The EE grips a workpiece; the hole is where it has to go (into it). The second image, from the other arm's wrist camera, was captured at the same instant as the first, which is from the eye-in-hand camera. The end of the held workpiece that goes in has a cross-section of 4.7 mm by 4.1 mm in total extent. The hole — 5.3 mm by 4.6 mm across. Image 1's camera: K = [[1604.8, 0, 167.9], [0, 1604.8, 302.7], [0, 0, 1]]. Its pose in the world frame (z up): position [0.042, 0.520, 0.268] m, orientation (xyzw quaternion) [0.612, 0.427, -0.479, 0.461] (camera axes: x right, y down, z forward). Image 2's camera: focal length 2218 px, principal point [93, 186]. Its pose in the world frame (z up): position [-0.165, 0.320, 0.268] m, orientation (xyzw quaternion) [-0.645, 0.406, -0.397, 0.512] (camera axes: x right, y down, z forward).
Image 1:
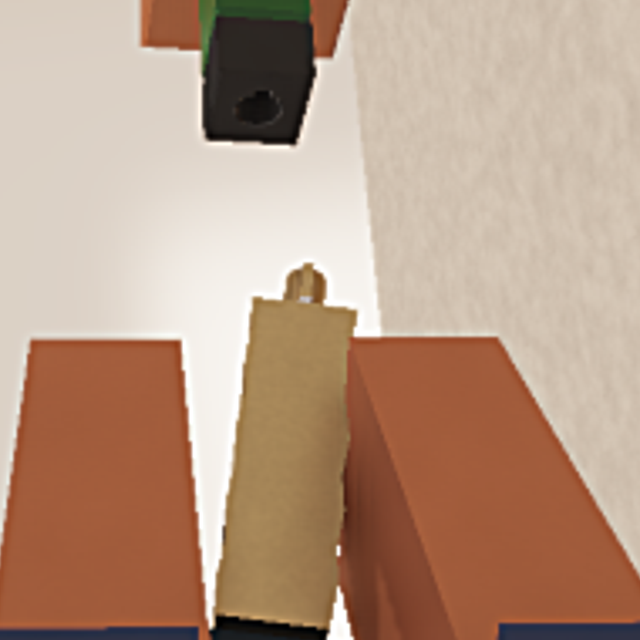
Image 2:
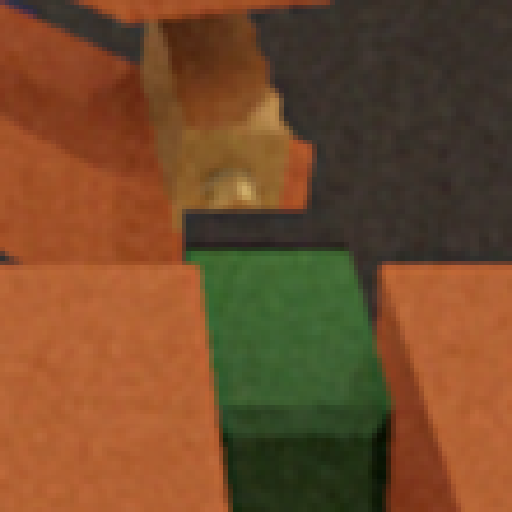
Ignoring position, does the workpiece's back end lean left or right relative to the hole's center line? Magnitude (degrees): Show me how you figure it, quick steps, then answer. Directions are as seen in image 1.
Tip at [306, 279]
30 mm back along its center line: [278, 550]
If it were straight, that would be at [327, 567]
The difference has a component of 47.0 px left
At about 11.74 px/mm, that's 47.0 / 11.74 = 4.0 mm
Its back end leans asin(4.0 / 30) = 8° that way, so its tip points right
So: 8 degrees left
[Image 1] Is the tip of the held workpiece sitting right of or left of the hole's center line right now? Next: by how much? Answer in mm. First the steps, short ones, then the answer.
Tip at [306, 279], hole at [258, 110]
Gap along the axis ≈ 20.9 mm
Pushed straight in, it lands at [294, 113]
Its miss has a component of 35.4 px right
Scale that way ≈ 9.69 px/mm
Offset = 35.4 / 9.69 = 3.7 mm
So: 3.7 mm right
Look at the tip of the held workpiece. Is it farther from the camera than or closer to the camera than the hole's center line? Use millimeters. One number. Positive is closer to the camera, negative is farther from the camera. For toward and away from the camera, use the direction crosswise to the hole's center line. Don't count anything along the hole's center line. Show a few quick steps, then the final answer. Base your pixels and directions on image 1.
Image 1: tip at [306, 279], hole at [258, 110]
Image 2: tip at [240, 219], hole at [257, 270]
Let g be the gap along the axis, d the offset away from image 1's camera, and s the offset to the right in image 1
s ≈ 3.7 mm
In image 1 it looks 16.5 mm out along the axis: 0.76 g + 0.65 d - 0.01 s = 16.5
In image 2 it looks -0.6 mm across the axis (right is positive): 0.92 d - 0.39 s = -0.6
Solving: g = 21.0 mm, d = 0.9 mm
So: -0.9
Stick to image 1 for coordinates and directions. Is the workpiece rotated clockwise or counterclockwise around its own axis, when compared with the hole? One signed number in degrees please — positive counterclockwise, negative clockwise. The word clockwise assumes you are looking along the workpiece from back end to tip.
+5
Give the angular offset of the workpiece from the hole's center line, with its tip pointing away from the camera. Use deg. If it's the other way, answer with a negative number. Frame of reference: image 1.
+6
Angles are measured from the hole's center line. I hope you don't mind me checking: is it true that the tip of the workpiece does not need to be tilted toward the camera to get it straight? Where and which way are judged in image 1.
No
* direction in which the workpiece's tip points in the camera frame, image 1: [0.13, -0.77, 0.62]
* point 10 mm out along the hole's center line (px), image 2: [248, 223]
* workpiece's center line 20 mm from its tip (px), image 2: [212, 113]
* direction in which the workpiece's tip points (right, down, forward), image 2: [0.07, 0.48, -0.88]
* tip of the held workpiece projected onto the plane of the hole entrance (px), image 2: [257, 317]
